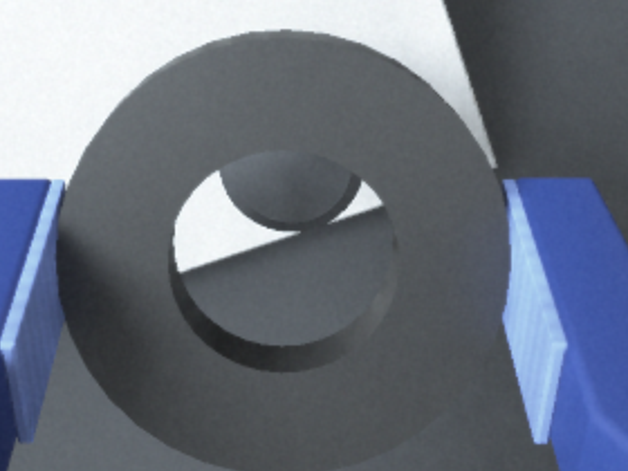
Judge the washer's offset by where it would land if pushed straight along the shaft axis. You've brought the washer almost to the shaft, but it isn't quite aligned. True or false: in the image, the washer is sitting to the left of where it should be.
True
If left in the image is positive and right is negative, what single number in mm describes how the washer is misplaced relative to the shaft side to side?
+1 mm
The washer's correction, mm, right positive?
1 mm
